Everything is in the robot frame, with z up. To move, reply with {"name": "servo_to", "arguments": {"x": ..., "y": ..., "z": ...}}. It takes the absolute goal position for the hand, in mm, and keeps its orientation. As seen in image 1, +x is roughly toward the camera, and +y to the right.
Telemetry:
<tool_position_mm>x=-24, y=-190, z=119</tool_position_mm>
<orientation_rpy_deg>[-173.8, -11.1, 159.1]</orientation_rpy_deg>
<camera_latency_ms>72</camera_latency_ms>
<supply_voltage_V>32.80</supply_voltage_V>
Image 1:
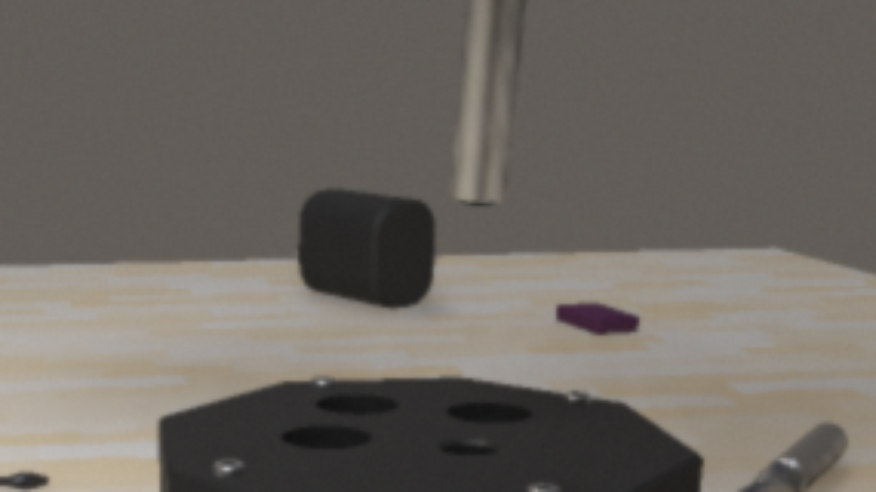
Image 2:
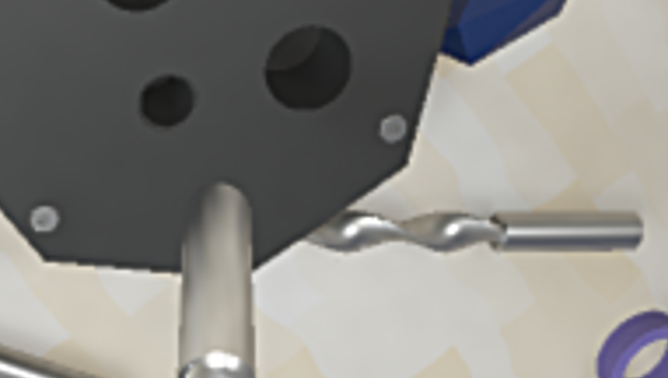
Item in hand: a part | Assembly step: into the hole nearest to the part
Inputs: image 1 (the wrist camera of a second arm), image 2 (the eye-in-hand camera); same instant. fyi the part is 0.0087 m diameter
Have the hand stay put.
{"name": "servo_to", "arguments": {"x": -24, "y": -190, "z": 119}}
